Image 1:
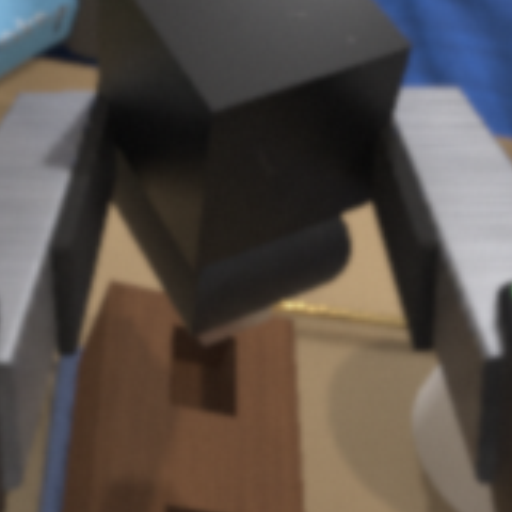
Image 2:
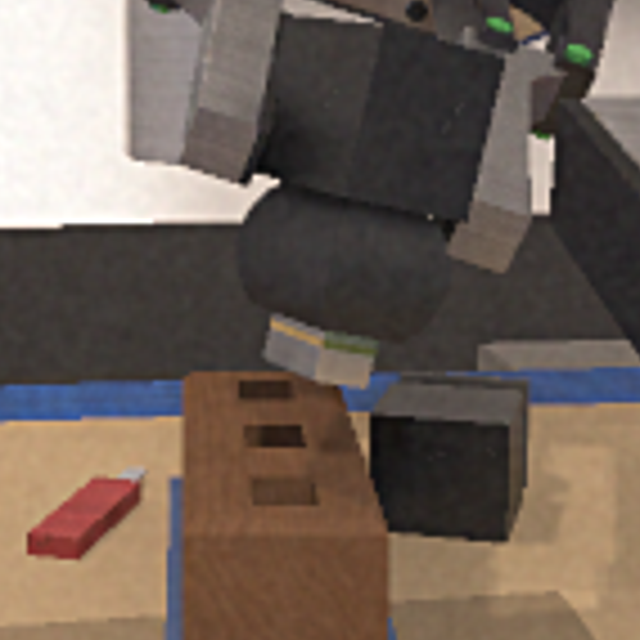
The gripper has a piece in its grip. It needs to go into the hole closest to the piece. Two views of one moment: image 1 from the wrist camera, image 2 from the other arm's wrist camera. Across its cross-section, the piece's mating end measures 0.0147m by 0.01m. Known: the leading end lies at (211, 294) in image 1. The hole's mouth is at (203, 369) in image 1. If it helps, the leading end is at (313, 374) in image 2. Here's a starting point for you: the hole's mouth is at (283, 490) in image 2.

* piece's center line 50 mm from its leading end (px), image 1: (248, 25)
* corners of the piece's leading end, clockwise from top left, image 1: (157, 268), (217, 245), (265, 320), (204, 346)
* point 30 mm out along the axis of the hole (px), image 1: (272, 236)
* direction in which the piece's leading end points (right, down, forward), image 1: [-0.09, 0.66, 0.74]
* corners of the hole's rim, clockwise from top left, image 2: (248, 476), (312, 476), (319, 506), (251, 505)
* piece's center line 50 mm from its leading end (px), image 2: (388, 61)
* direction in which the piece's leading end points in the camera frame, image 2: [-0.22, 0.97, 0.05]
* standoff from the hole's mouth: 18 mm
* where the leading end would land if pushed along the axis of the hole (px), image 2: (313, 487)
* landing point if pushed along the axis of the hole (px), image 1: (172, 373)

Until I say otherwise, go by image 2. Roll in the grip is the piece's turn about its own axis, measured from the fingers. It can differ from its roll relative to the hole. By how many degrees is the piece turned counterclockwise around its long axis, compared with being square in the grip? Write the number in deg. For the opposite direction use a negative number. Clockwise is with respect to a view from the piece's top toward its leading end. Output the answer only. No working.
27.9

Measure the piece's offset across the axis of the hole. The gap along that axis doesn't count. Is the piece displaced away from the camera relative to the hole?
Yes

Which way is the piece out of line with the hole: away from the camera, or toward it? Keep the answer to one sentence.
It is out of line away from the camera.

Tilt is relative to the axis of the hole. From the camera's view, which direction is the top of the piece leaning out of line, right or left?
Right

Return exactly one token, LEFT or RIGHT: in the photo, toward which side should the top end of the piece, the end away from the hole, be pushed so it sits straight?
LEFT

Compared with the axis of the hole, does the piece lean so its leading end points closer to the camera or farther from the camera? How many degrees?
closer, 7.0 deg

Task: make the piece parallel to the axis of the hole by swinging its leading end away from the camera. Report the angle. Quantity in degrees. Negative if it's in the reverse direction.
7.0

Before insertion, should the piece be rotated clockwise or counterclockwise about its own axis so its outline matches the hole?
clockwise

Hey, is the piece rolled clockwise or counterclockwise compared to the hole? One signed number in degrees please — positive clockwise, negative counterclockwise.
-29.4

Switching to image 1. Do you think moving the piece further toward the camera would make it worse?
Yes

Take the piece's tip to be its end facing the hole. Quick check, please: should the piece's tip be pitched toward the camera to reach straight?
Yes
